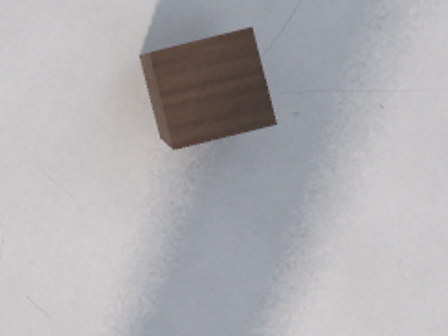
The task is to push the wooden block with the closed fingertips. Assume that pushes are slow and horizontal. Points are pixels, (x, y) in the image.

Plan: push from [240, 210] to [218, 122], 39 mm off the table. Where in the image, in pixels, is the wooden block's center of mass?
[202, 87]

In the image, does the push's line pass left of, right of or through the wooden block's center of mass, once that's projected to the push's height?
Through it

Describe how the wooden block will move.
It slides along with almost no turn.
